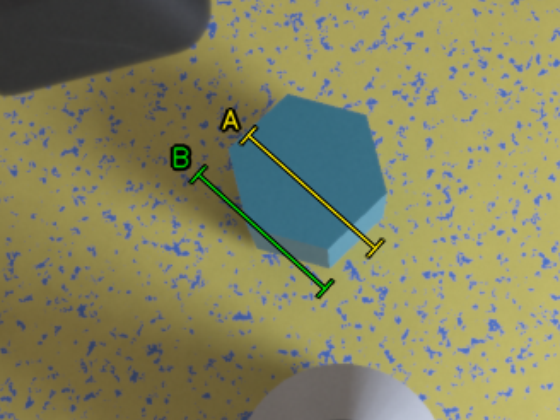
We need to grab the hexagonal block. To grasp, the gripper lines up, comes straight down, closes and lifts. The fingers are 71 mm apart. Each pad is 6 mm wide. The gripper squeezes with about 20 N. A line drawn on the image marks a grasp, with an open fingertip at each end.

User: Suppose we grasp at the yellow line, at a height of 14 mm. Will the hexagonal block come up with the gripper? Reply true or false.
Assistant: true
